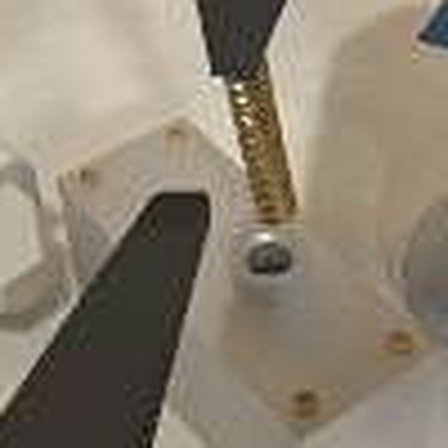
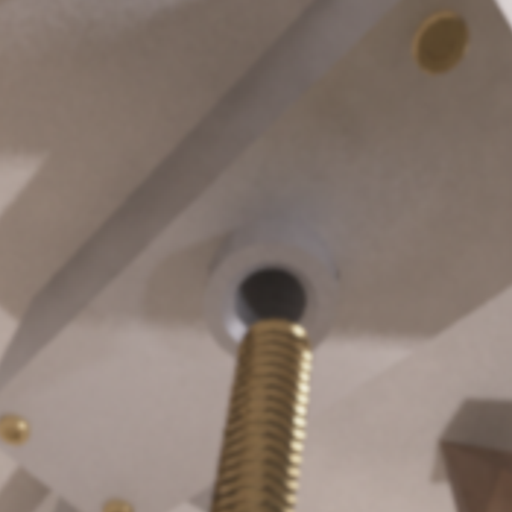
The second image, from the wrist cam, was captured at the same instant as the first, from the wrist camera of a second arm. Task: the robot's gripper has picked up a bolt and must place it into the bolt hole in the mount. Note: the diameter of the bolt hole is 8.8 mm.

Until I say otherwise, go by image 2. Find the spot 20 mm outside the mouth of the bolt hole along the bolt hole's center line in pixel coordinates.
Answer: [259, 406]

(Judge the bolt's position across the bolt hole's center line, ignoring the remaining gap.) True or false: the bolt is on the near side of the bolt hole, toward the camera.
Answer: True

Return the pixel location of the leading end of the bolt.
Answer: [275, 347]

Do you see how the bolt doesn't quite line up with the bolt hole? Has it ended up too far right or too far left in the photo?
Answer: It's ended up too far right.

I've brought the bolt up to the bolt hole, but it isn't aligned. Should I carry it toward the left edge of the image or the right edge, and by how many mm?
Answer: The left edge, 1.1 mm

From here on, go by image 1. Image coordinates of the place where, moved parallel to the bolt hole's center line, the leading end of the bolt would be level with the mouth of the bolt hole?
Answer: [278, 258]

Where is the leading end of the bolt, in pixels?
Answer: [277, 214]

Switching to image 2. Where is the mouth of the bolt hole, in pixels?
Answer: [269, 308]

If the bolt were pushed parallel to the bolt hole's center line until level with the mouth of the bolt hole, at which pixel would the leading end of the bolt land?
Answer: [279, 294]

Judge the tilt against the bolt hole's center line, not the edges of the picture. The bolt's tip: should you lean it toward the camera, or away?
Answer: away

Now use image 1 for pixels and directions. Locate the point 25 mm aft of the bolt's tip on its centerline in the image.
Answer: [252, 103]

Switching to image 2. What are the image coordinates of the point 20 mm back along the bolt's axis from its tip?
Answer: [254, 491]

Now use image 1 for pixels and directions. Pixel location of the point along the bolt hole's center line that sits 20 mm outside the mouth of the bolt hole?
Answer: [267, 176]

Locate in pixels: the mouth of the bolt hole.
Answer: [269, 253]

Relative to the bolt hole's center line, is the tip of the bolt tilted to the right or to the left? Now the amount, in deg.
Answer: right, 9°

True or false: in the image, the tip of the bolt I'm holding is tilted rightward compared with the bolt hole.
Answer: True
